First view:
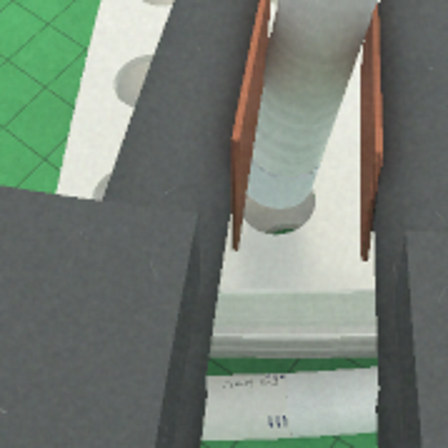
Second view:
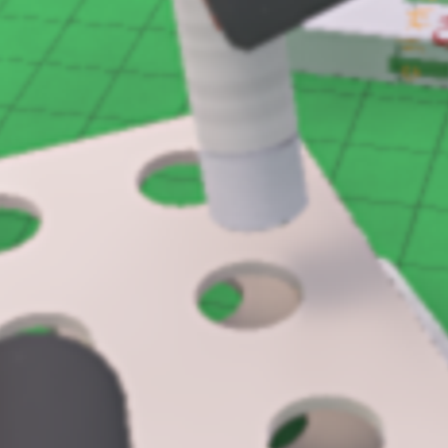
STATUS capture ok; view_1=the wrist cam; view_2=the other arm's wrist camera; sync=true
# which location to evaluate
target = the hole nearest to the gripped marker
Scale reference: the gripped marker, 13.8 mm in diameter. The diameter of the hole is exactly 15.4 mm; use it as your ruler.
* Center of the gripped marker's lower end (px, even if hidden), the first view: [275, 179]
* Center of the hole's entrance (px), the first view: [277, 201]
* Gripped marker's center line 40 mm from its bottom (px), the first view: [315, 41]
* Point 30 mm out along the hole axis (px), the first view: [260, 114]
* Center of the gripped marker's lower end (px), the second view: [259, 214]
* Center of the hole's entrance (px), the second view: [248, 294]
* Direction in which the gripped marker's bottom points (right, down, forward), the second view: [0.16, 0.91, 0.38]
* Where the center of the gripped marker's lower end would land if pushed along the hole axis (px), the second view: [264, 285]
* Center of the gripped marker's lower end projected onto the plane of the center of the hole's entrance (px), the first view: [281, 212]
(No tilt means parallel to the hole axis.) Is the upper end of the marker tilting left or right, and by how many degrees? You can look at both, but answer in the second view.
Left, 4.9 degrees
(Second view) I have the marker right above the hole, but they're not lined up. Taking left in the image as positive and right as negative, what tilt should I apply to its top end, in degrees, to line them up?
-4.9°
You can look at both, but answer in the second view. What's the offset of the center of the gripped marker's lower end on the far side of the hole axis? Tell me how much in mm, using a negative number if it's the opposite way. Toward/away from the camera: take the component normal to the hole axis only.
2
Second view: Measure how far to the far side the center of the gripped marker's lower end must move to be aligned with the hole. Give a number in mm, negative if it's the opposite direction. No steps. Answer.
-2
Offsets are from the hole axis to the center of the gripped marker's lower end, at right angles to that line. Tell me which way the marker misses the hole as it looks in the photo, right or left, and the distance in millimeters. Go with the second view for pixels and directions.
Right, 2 millimeters
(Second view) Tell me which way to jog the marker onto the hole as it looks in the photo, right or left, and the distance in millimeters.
Left, 2 millimeters
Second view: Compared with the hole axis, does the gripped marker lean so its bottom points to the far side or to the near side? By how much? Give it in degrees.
Near side, 13.0°
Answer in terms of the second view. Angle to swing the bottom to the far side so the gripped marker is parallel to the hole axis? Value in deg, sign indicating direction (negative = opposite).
13.0
